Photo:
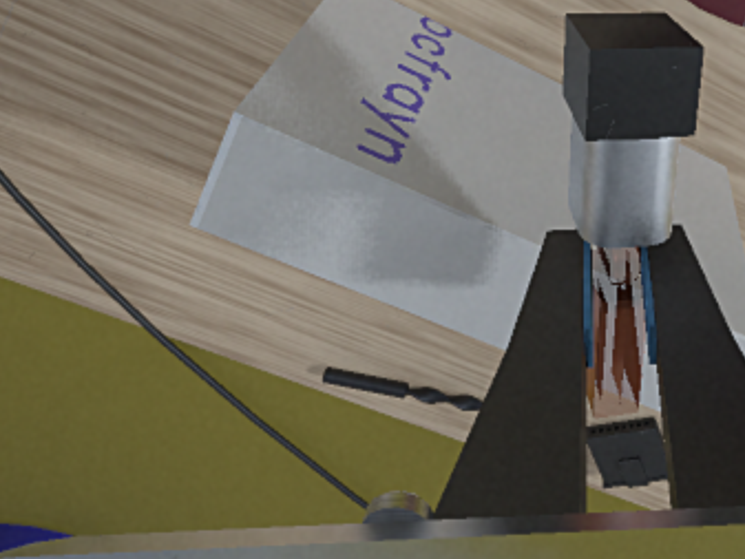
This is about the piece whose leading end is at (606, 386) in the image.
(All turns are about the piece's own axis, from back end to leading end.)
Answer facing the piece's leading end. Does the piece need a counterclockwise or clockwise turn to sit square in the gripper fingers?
counterclockwise
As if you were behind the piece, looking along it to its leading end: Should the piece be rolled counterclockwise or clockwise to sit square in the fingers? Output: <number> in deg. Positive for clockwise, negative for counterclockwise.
12
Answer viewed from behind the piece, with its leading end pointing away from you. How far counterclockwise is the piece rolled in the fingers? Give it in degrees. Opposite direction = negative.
12
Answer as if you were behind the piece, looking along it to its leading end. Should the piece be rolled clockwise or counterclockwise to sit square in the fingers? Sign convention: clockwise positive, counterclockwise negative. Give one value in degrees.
12
